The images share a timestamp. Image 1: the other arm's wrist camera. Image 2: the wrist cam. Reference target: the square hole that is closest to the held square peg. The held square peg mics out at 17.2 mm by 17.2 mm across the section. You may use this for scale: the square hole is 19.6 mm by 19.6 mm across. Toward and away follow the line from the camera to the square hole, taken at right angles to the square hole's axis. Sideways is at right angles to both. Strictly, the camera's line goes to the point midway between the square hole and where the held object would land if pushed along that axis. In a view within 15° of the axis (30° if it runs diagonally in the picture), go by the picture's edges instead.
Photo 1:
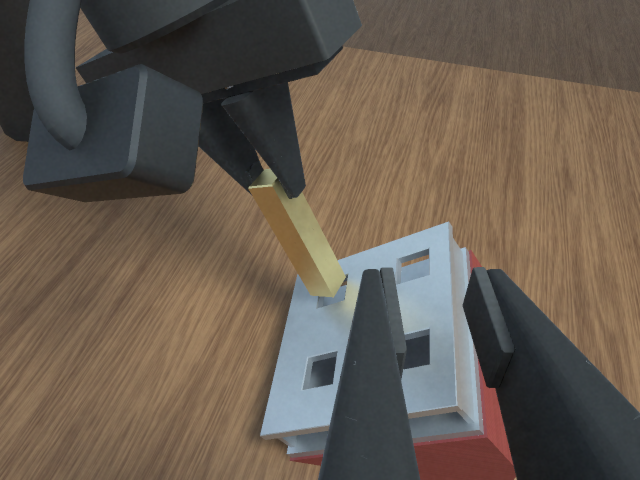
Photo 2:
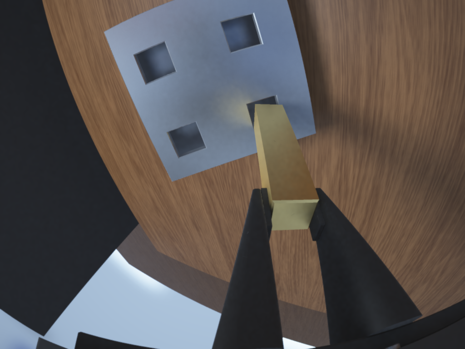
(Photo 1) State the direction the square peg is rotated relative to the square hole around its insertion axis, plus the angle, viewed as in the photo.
clockwise, 16°
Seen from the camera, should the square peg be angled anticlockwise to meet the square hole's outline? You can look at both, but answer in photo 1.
Yes
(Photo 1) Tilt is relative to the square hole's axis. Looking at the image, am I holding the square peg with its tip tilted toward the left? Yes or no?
Yes
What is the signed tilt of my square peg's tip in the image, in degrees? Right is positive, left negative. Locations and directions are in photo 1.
-12°
